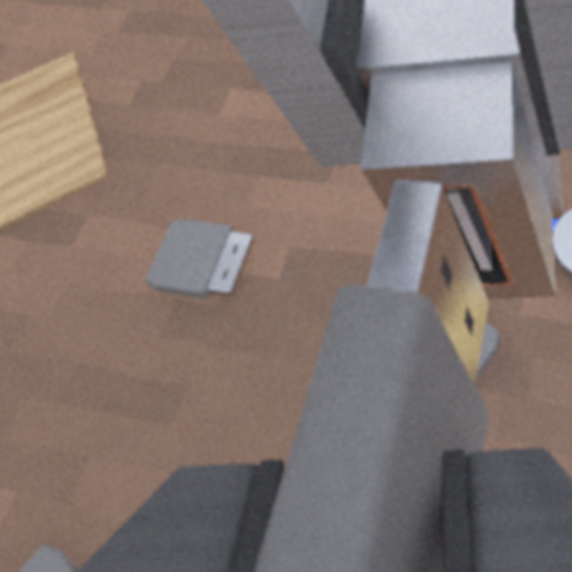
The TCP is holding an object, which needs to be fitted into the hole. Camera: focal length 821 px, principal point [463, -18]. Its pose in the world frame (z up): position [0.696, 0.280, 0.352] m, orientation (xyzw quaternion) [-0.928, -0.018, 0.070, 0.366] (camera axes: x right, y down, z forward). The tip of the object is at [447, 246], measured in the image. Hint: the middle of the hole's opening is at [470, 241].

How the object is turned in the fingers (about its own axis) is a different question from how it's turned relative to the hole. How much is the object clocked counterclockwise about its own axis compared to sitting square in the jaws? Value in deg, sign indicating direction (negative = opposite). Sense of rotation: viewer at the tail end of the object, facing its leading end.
11
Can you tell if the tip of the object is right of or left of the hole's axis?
left
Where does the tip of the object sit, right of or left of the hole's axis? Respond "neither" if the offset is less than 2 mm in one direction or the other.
left
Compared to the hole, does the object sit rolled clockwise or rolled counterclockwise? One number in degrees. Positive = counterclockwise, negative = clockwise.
-1
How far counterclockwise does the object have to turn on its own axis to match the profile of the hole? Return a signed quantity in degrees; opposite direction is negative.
1
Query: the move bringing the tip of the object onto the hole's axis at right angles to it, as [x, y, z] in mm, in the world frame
[0.9, 0.6, -13.1]
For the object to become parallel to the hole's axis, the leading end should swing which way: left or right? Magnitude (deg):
9° left
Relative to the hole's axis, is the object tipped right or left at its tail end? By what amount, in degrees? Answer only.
9° left
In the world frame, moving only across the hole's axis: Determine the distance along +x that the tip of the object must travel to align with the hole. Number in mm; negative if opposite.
0.9
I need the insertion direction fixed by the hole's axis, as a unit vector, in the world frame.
[-0.05, 1.00, 0.04]
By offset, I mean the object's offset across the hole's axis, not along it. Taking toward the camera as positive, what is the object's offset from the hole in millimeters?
12.9 mm
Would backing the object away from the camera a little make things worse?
No
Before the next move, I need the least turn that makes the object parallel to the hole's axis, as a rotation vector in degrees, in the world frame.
[2, 0, 9]
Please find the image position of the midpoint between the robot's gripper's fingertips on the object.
[365, 482]
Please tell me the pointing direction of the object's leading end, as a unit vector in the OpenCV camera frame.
[0.19, -0.73, 0.66]
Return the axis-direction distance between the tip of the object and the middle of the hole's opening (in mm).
6.2
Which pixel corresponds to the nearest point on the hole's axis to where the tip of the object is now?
[469, 291]
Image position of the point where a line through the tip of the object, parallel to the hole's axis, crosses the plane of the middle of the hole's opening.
[449, 192]
